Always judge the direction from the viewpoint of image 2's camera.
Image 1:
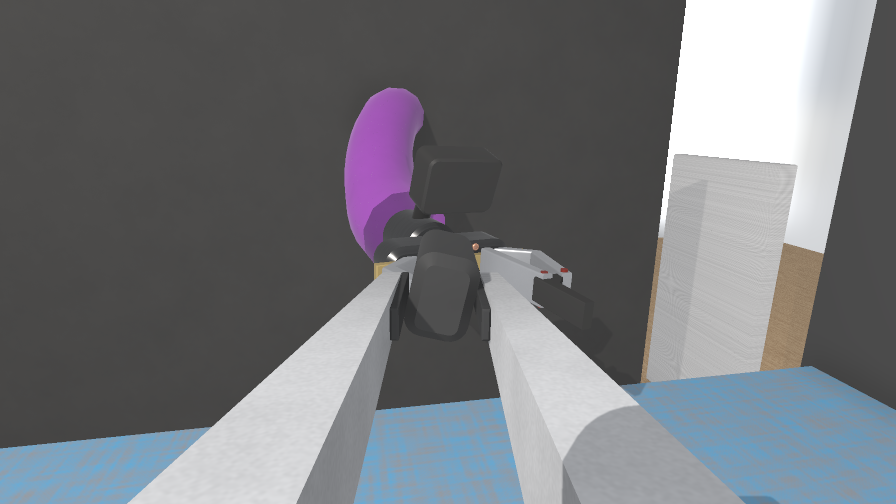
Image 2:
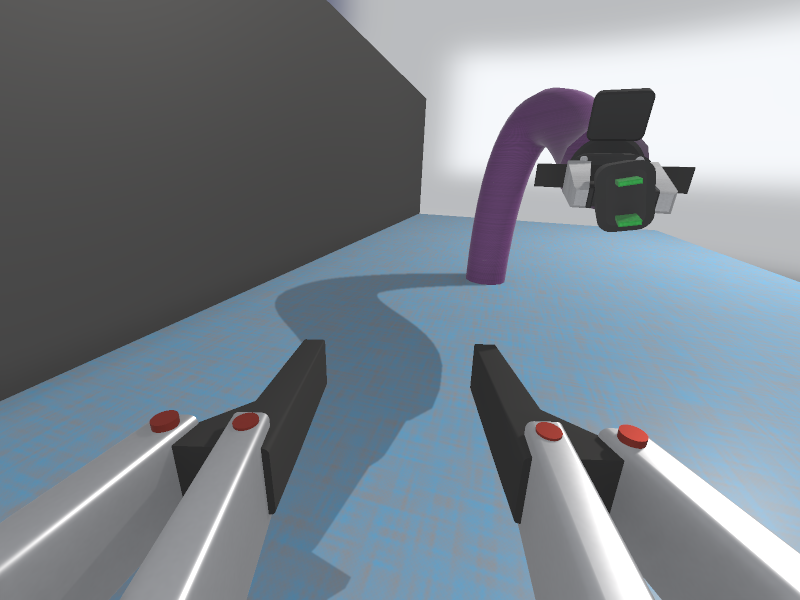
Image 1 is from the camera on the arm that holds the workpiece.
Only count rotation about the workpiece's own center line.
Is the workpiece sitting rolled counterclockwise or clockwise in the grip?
Counterclockwise
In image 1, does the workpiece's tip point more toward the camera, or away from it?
Away
